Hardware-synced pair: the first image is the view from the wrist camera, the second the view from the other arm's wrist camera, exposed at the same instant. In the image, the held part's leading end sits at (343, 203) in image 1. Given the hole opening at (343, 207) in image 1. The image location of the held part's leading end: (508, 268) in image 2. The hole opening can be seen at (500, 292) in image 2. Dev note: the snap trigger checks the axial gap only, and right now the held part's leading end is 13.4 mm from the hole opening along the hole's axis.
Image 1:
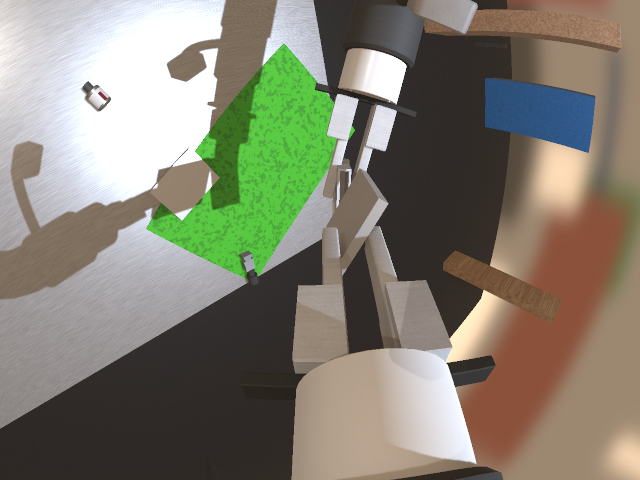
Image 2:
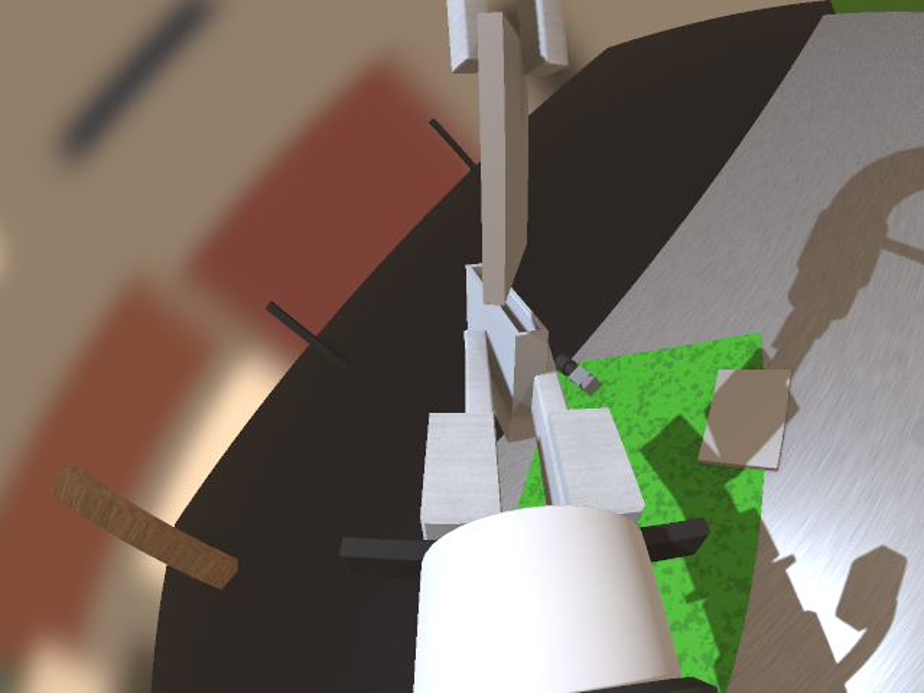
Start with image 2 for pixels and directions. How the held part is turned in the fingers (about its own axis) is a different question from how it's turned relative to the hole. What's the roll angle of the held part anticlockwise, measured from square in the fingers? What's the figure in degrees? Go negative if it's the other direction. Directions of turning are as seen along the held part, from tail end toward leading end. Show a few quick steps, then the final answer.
Across its leading end, its midline runs from (500, 267) to (517, 268)
Square in the fingers, that would run from (500, 269) to (517, 267)
So it's rolled about 30° clockwise
Answer: -30

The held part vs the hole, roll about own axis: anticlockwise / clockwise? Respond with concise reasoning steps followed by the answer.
Across its leading end, its midline runs from (500, 267) to (517, 268)
Matched to the hole, that would run from (500, 269) to (517, 267)
So it's rolled about 27° clockwise
Answer: clockwise

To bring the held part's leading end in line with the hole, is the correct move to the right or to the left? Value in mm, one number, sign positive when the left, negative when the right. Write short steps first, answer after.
Leading end at (508, 268), hole at (500, 292)
Gap along the axis ≈ 13.4 mm
Pushed straight in, it lands at (508, 300)
Its miss has a component of 8.2 px to the right
Scale that way ≈ 2.49 px/mm
Offset = 8.2 / 2.49 = 3.3 mm
Answer: 3.3

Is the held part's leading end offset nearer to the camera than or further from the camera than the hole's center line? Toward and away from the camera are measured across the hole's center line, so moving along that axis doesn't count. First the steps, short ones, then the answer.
Image 2: leading end at (508, 268), hole at (500, 292)
Image 1: leading end at (343, 203), hole at (343, 207)
Let g be the gap along the axis, d the offset away from image 2's camera, and s the offset to the right in image 2
s ≈ 3.3 mm
In image 2 it looks 9.2 mm out along the axis: 0.92 g + 0.4 d = 9.2
In image 1 it looks -3.5 mm out along the axis: 0.33 g + 0.8 d - 0.5 s = -3.5
Solving: g = 13.4 mm, d = -7.8 mm
Answer: nearer
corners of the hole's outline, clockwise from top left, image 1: (340, 171), (348, 171), (345, 241), (337, 241)
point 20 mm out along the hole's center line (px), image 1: (344, 215)
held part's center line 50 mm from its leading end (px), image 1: (348, 225)
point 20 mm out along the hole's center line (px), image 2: (500, 245)
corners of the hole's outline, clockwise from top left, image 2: (471, 266), (486, 264), (540, 329), (519, 331)
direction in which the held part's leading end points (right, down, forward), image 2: [0.03, 0.86, 0.51]
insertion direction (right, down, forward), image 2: [0.03, 0.86, 0.51]
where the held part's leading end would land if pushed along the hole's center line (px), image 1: (342, 198)
